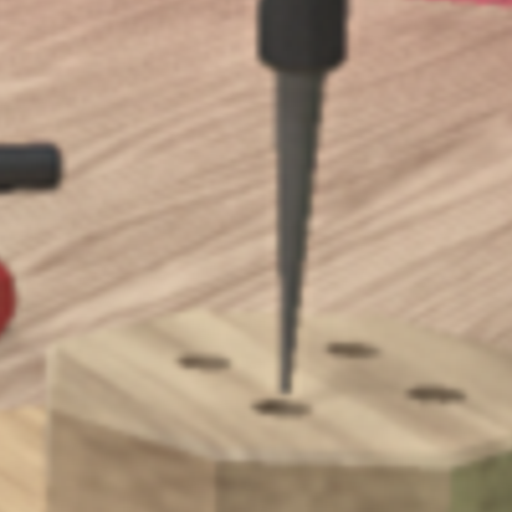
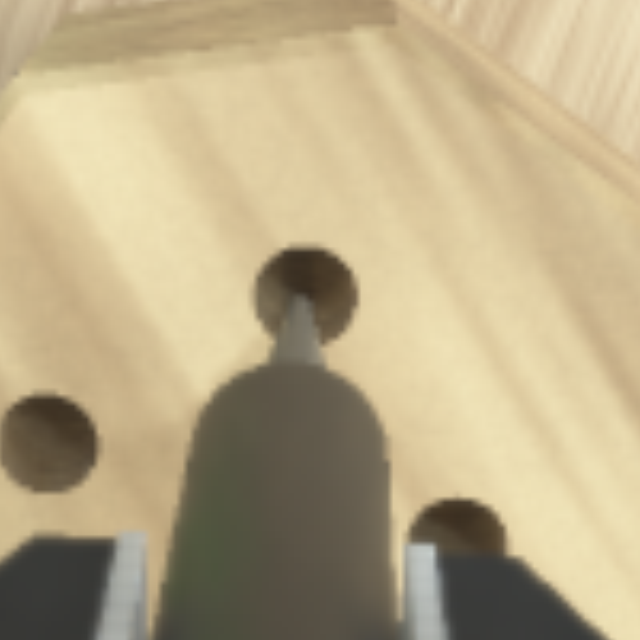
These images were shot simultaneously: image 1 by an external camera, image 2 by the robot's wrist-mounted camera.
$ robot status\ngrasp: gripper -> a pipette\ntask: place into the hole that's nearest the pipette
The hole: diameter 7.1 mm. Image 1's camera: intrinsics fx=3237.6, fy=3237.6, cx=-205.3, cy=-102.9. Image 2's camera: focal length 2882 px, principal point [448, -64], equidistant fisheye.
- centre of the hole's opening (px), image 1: [281, 408]
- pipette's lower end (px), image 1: [285, 393]
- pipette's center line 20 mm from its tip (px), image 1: [293, 224]
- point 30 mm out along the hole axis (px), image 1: [290, 154]
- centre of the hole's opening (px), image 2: [305, 297]
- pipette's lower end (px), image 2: [300, 304]
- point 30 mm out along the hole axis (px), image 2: [304, 404]
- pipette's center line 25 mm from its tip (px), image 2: [293, 393]
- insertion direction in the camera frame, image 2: [-0.05, -0.08, 1.00]
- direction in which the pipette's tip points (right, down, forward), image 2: [-0.04, -0.08, 1.00]
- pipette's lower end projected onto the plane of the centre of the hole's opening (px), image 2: [300, 299]
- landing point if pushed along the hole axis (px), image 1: [284, 408]
